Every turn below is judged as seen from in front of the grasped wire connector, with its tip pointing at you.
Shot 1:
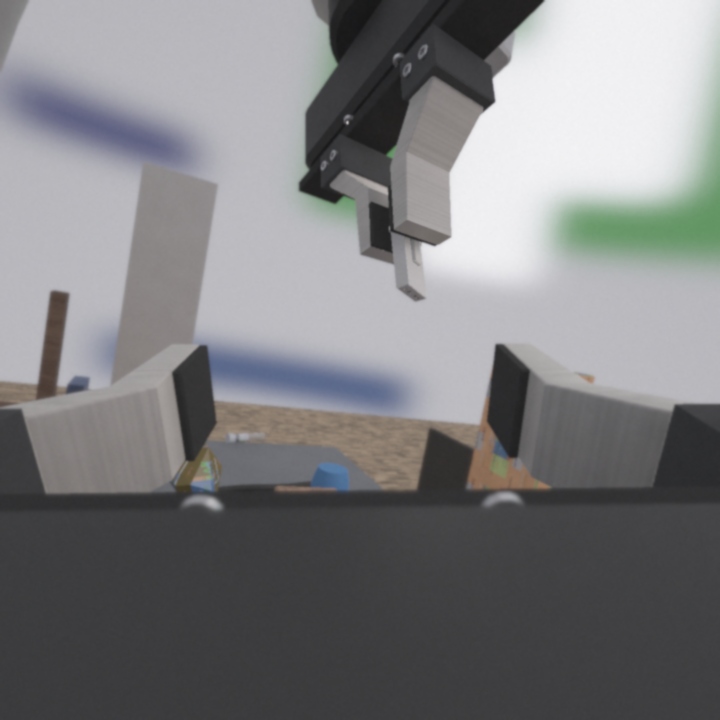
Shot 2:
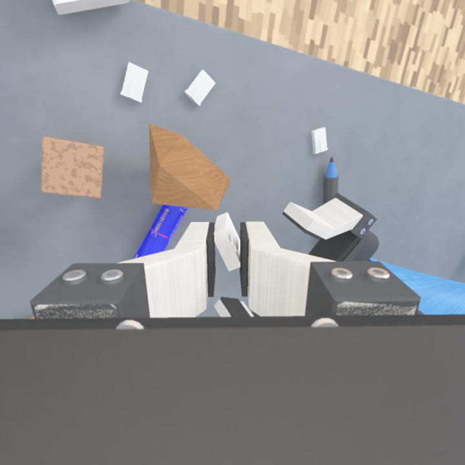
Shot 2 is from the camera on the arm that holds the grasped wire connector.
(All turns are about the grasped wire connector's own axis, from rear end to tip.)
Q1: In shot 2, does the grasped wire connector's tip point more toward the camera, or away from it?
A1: Away

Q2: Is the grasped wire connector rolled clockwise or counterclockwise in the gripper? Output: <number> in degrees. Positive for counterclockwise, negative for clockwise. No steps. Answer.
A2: -23

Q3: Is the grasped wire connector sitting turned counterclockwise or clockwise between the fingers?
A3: Clockwise

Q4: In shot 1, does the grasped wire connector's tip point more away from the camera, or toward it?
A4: Toward
